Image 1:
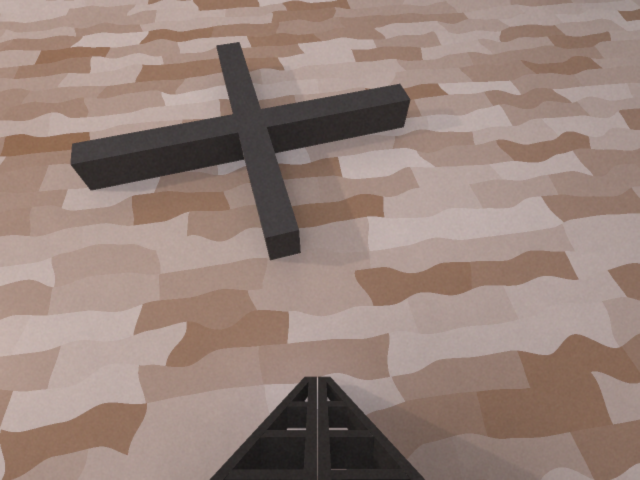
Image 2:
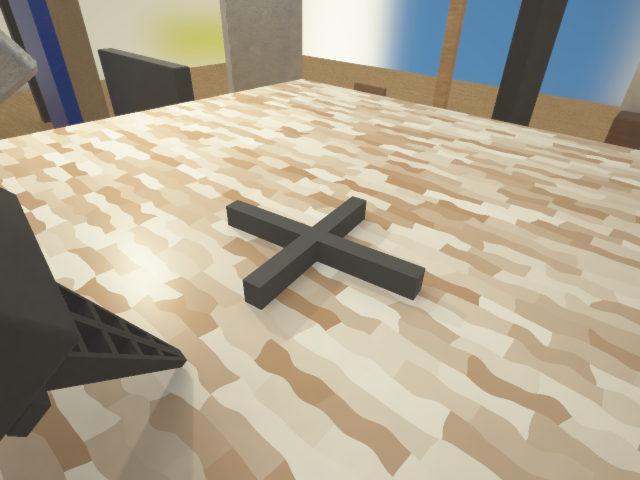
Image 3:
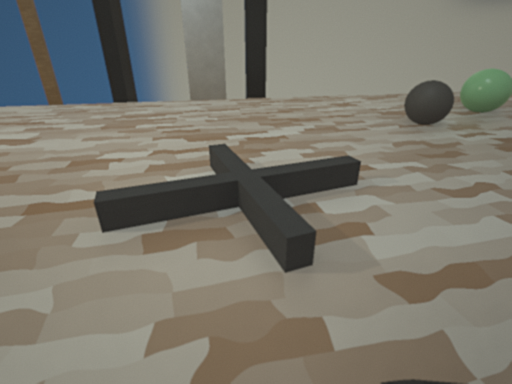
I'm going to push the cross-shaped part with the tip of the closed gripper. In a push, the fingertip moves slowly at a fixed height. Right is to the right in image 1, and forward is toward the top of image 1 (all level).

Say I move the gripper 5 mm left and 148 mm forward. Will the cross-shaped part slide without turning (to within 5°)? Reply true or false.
false

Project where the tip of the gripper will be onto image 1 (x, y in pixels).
(309, 111)

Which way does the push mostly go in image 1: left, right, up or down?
up
